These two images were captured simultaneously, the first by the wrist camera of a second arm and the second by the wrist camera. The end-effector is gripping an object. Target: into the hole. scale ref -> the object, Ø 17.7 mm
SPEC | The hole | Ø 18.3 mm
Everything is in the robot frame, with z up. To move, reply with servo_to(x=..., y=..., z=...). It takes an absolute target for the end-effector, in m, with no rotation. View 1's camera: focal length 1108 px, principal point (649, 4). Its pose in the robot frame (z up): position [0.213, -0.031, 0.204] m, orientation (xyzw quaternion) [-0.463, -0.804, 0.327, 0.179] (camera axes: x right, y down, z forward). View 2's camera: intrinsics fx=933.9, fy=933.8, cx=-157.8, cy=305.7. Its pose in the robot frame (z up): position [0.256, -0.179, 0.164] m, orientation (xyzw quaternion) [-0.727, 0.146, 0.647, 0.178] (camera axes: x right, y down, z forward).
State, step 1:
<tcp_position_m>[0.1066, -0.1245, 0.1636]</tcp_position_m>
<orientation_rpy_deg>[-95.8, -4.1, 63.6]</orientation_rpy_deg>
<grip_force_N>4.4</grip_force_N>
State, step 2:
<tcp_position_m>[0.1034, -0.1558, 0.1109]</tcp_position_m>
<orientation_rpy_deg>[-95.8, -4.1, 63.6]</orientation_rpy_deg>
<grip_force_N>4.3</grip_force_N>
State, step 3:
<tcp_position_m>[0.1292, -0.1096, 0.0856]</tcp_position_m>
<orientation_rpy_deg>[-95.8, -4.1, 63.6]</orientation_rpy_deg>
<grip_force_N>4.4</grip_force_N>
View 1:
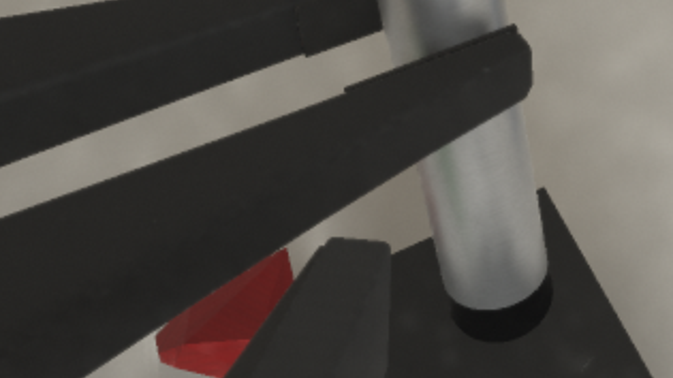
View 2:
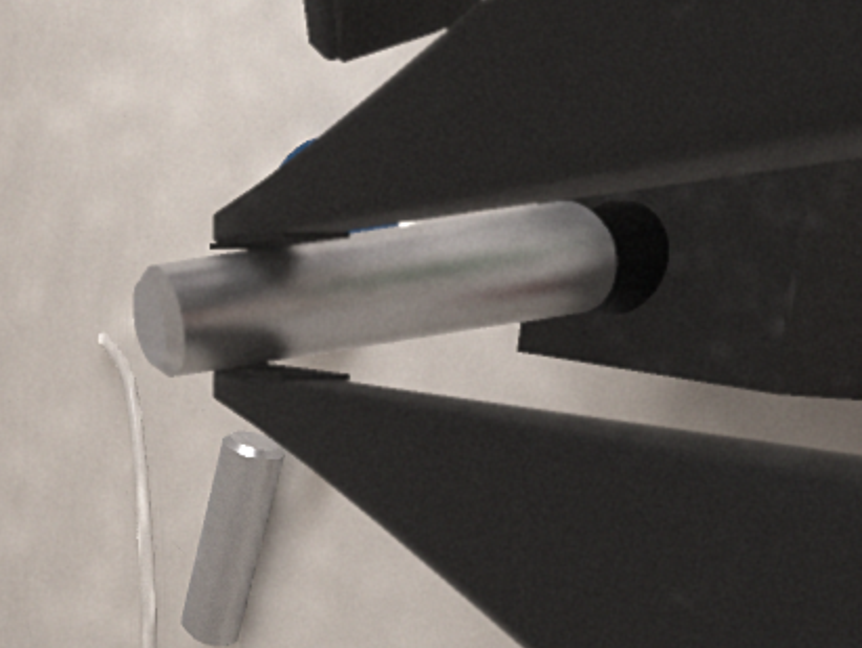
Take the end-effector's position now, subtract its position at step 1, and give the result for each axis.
[0.0226, 0.0149, -0.0780]
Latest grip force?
4.4 N
